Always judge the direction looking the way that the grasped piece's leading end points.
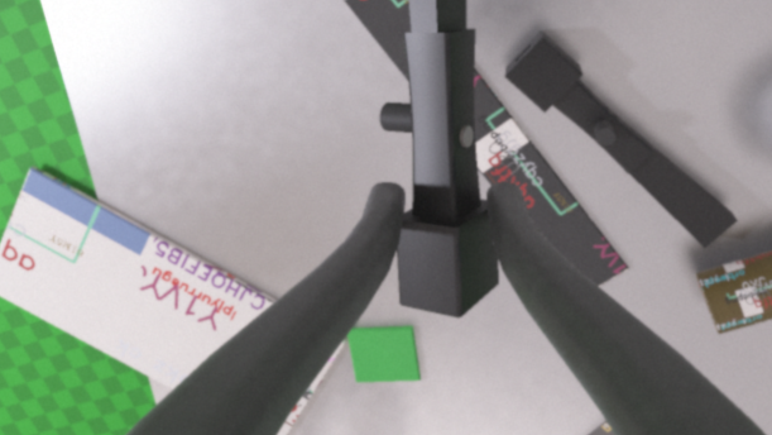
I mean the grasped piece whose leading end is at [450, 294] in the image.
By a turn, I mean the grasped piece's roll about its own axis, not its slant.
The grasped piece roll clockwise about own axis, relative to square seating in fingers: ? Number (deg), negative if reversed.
29
